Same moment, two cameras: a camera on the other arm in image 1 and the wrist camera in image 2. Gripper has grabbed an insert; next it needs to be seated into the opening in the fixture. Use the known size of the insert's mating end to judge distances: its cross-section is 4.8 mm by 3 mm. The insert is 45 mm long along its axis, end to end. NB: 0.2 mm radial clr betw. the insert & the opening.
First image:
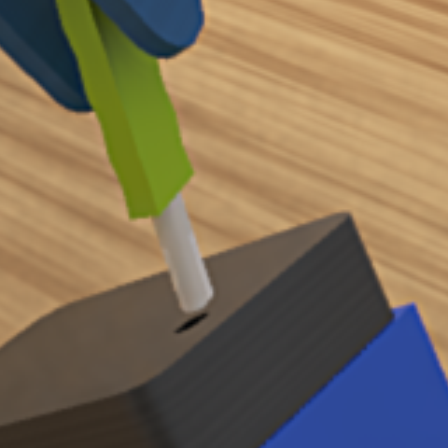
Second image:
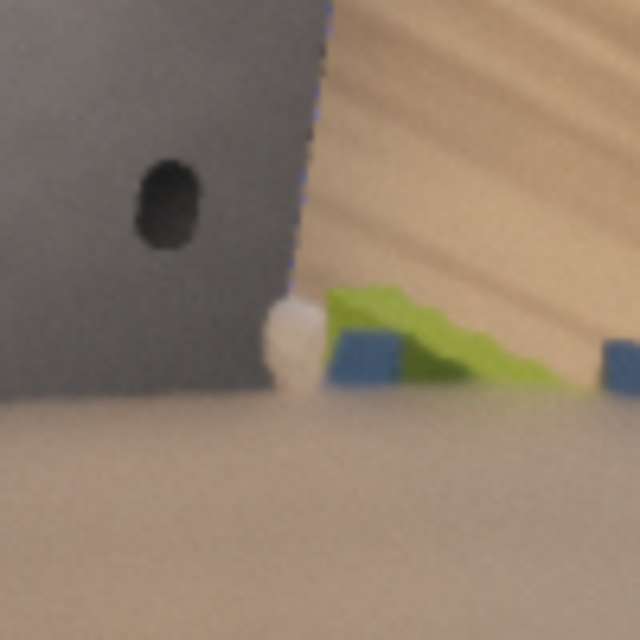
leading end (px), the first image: (197, 301)
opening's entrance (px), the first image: (191, 322)
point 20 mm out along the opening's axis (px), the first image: (118, 169)
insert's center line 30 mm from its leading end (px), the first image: (113, 46)
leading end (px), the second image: (291, 338)
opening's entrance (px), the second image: (168, 205)
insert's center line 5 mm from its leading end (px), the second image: (315, 354)
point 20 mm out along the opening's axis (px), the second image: (166, 202)
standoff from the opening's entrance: 3.9 mm
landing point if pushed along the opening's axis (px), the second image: (288, 335)
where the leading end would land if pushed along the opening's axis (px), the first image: (212, 332)
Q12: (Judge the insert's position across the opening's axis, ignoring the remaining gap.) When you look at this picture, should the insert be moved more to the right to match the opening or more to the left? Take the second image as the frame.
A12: left
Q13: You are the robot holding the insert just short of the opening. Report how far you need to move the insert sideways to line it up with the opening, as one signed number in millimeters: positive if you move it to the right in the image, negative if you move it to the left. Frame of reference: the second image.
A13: -6.9 mm
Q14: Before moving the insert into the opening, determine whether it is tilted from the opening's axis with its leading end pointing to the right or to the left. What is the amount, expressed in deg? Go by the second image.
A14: left, 13 degrees
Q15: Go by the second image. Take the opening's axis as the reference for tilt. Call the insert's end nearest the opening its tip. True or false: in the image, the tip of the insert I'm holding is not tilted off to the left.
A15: False
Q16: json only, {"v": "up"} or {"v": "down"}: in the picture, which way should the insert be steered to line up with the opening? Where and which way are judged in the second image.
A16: {"v": "up"}
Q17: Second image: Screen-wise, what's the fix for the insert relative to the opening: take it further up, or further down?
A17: Take it further up on the screen.
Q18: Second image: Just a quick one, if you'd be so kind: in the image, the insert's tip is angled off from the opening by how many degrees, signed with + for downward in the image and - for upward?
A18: -8°
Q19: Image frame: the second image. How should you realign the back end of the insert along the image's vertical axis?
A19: Tilt it up
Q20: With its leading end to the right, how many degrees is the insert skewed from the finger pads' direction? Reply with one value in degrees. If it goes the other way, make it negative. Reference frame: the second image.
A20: -20
